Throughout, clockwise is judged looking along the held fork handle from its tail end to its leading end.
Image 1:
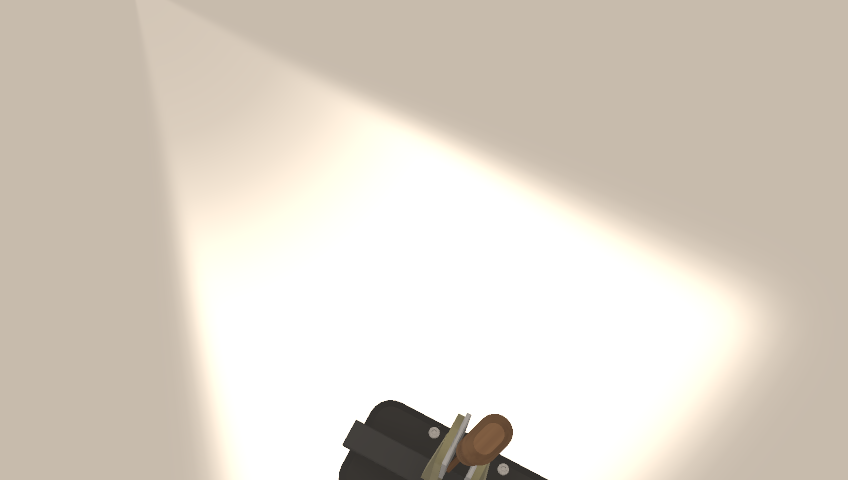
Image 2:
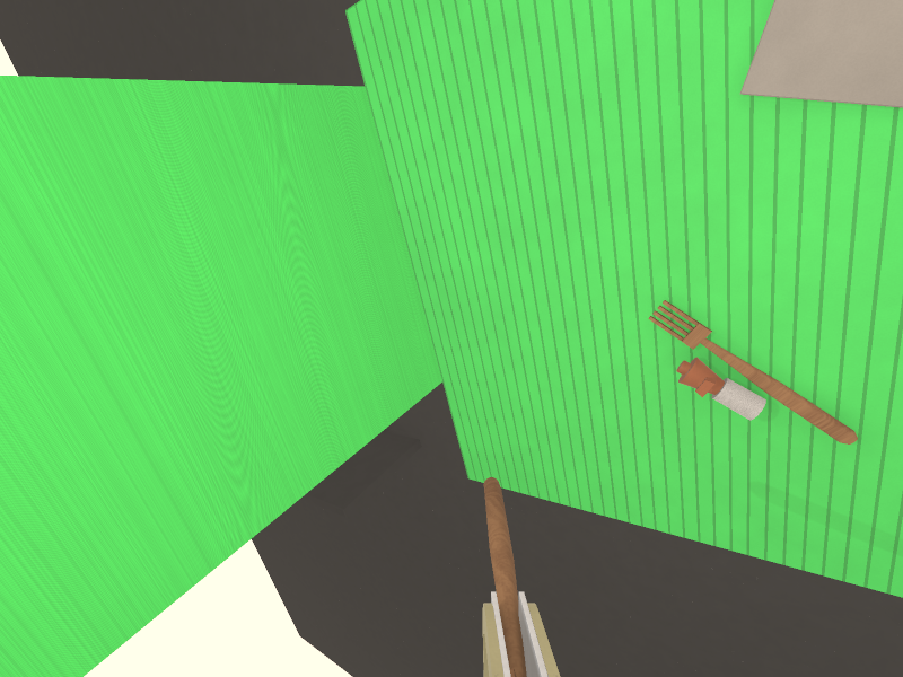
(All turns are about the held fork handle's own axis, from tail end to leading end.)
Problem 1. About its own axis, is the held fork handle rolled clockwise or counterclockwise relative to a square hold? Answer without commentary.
counterclockwise
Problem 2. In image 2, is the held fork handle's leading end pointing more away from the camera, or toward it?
away
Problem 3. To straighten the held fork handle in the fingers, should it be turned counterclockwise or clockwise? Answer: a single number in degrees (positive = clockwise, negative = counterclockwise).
+19
